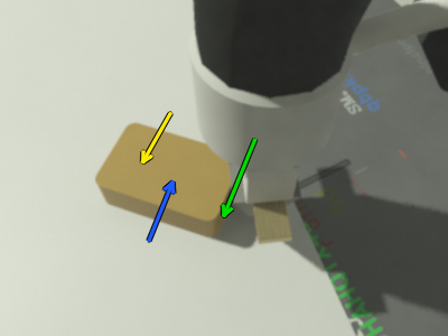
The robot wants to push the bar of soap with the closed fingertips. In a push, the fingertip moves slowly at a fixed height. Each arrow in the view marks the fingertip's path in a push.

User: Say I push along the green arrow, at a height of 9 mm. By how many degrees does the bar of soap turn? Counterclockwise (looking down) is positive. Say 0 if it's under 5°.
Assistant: -40

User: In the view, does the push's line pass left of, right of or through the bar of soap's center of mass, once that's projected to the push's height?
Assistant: Right of it

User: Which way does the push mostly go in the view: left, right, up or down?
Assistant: down
